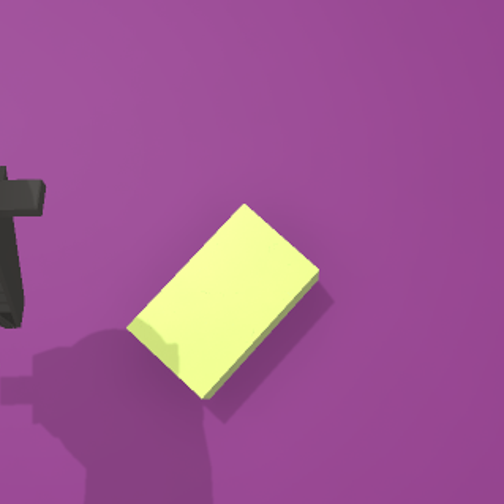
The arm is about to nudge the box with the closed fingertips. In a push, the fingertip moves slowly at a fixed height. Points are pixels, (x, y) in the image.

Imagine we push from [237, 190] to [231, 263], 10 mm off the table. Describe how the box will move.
It slides, and turns clockwise by about 20° (seen from above).
